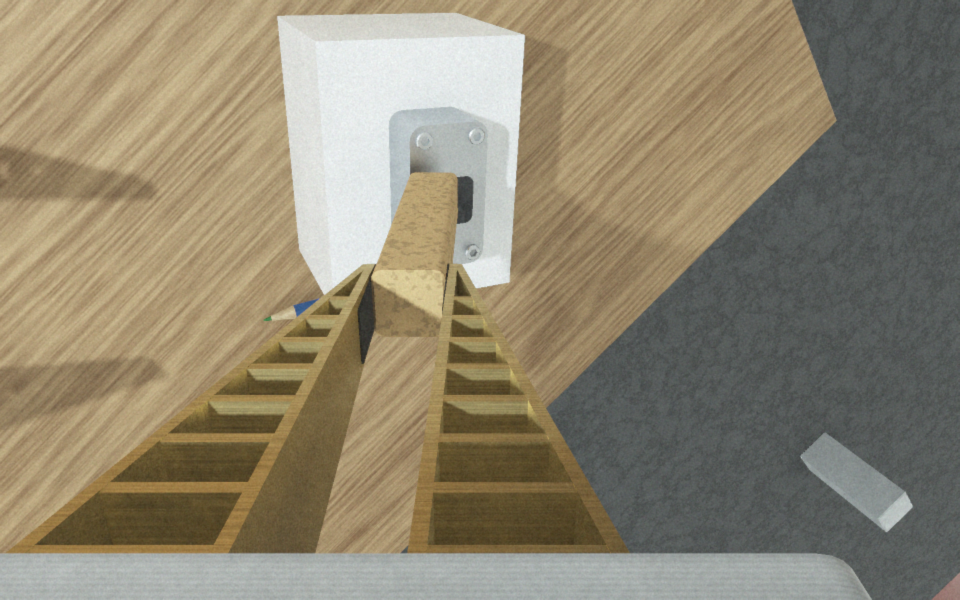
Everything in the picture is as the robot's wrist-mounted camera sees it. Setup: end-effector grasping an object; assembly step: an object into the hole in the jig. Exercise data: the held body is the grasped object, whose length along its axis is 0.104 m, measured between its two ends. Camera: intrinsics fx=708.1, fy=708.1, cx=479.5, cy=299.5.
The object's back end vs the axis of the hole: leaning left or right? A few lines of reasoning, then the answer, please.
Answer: Tip at (433,195)
50 mm back along its center line: (424,237)
If it were straight, that would be at (489,245)
The difference has a component of 59.8 px left
At about 2.87 px/mm, that's 59.8 / 2.87 = 20.8 mm
Its back end leans asin(20.8 / 50) = 25° that way, so its tip points right
Final answer: left
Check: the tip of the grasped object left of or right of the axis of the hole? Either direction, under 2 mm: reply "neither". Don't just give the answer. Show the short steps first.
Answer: Tip at (433,195), hole at (450,201)
Gap along the axis ≈ 7.9 mm
Pushed straight in, it lands at (426,189)
Its miss has a component of 23.6 px left
Scale that way ≈ 2.35 px/mm
Offset = 23.6 / 2.35 = 10.0 mm
Final answer: left
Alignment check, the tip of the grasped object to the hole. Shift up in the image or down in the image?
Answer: down
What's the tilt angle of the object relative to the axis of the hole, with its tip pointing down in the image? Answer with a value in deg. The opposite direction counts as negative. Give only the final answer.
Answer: 6
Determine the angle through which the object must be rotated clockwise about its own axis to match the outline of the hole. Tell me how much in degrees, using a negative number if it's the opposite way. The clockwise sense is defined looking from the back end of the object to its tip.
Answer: 1
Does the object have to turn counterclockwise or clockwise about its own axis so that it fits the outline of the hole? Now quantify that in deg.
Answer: clockwise, 1°
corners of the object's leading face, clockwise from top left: (410,173), (455,173), (456,217), (412,217)
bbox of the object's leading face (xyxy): [410, 173, 456, 217]
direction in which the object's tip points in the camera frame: [0.00, -0.40, 0.92]
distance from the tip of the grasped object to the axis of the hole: 12.3 mm
